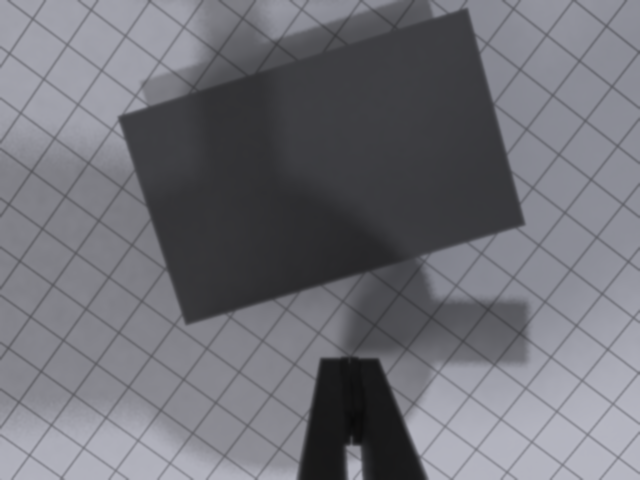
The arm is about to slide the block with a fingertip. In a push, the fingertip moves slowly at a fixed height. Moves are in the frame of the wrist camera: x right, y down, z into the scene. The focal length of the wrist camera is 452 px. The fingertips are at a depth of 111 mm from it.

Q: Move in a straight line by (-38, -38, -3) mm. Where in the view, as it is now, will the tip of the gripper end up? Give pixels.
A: (191, 217)

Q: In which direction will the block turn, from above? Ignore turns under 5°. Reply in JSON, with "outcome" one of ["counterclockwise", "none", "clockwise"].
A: {"outcome": "clockwise"}
